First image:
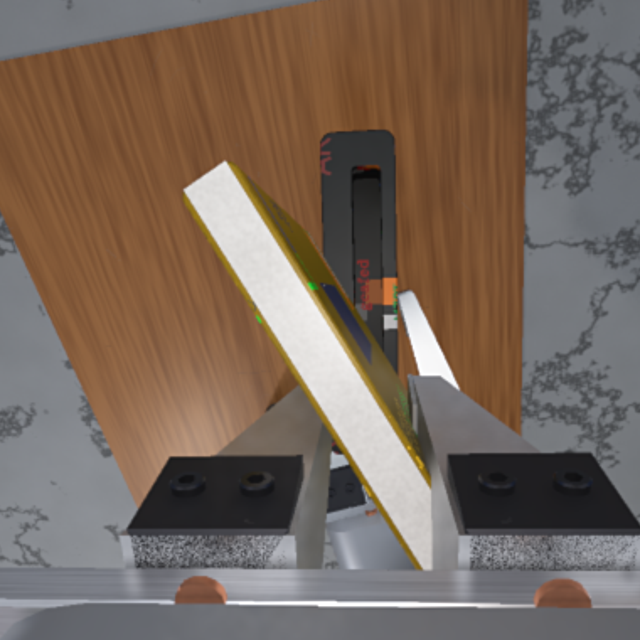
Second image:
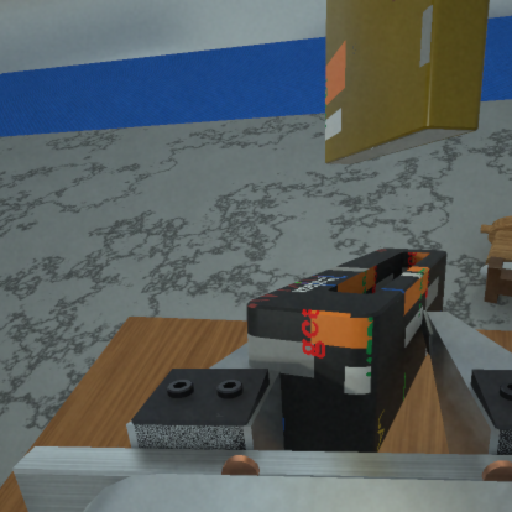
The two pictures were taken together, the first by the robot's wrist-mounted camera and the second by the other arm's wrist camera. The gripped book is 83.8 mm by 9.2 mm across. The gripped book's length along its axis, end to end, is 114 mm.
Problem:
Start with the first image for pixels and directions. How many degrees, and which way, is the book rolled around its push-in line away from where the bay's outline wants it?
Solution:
30.5° counterclockwise.

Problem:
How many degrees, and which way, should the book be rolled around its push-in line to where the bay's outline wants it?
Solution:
30.5° clockwise.

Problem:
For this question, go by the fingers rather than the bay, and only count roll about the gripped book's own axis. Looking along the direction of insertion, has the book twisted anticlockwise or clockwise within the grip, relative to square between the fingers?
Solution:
anticlockwise

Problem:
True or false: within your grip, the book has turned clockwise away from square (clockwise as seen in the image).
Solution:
False

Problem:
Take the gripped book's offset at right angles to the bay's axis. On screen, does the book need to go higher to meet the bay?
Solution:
Yes

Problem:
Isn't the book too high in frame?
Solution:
No
